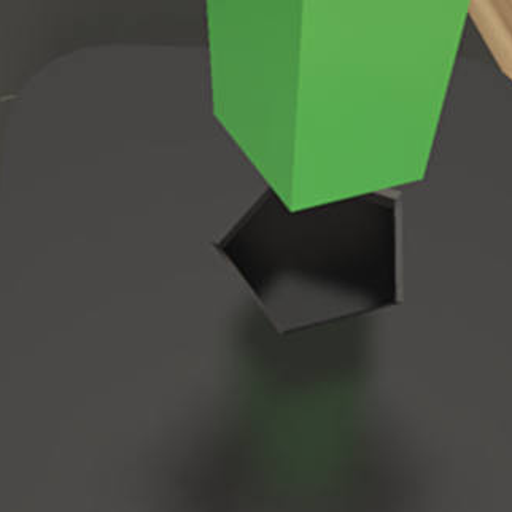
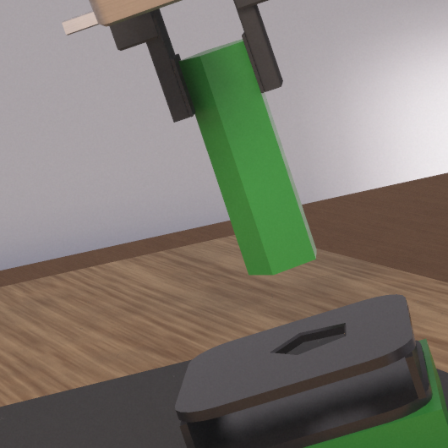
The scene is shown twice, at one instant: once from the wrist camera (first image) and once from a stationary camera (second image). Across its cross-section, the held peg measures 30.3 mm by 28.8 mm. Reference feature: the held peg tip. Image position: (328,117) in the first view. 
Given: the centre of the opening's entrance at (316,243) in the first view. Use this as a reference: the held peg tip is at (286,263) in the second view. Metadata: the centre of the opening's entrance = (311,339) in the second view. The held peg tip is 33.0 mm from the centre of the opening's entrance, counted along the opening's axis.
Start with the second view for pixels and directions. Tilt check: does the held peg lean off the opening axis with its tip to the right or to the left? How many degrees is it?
0°
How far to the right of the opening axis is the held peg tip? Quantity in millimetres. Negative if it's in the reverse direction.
+0.1
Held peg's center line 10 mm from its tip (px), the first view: (333,67)
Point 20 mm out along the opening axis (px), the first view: (323,174)
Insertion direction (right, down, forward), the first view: [-0.01, 0.30, 0.95]
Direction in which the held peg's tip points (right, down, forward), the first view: [-0.02, 0.30, 0.95]
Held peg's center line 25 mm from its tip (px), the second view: (266,205)
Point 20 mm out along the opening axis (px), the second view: (296,293)
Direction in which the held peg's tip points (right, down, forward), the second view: [0.32, 0.94, 0.08]
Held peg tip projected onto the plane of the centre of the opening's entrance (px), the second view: (311,339)
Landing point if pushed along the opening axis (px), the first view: (316,242)
